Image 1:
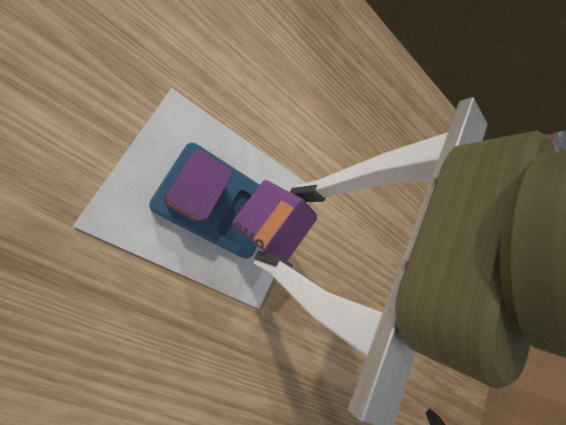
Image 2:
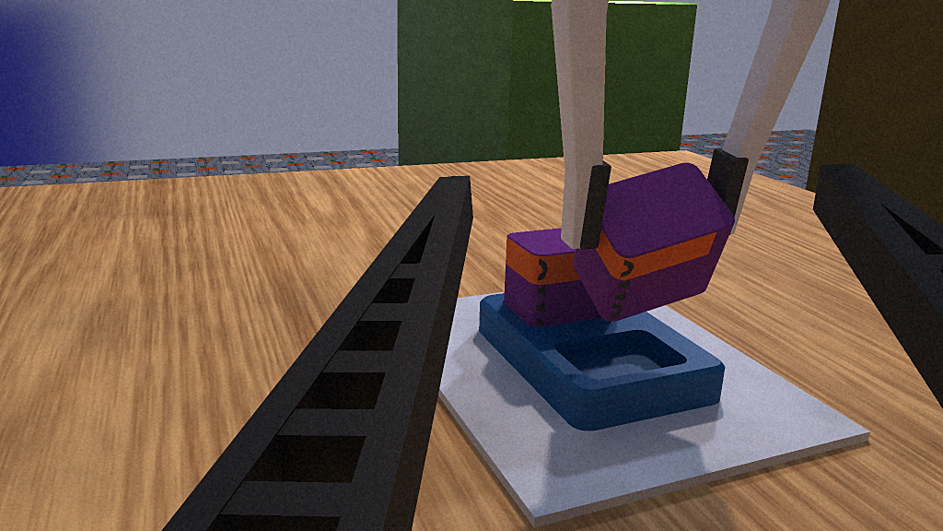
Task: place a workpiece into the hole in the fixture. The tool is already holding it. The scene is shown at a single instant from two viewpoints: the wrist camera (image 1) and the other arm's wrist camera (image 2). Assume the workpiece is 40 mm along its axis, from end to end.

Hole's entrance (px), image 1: (244, 218)
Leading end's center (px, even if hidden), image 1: (258, 209)
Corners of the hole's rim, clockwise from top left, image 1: (240, 187), (269, 206), (247, 249), (215, 232)
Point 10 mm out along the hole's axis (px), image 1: (247, 218)
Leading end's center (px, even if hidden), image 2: (639, 275)
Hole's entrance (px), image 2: (619, 352)
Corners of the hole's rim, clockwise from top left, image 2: (548, 343), (643, 328), (692, 362), (591, 381)
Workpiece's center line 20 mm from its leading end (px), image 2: (648, 242)
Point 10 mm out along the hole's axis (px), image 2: (621, 329)
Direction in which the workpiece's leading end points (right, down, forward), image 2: [0.01, 0.59, 0.81]
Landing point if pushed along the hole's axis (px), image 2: (631, 349)
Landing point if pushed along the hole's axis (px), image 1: (246, 212)

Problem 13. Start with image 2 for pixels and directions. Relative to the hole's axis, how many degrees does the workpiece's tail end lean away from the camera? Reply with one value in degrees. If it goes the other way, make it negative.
-33.7

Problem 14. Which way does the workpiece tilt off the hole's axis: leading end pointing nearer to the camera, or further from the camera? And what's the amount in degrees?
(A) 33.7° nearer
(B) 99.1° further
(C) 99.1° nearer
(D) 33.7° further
D

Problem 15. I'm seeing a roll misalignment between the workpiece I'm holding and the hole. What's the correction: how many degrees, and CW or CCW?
2.3° CCW

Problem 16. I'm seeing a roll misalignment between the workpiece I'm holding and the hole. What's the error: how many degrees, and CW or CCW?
2.3° CW

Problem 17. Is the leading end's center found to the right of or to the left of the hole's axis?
Right

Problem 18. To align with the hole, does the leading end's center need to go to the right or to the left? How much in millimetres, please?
4.3 mm left

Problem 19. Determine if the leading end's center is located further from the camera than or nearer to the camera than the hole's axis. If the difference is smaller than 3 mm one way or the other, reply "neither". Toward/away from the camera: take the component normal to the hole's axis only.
Further

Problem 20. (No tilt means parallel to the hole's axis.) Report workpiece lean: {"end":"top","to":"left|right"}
{"end":"top","to":"right"}
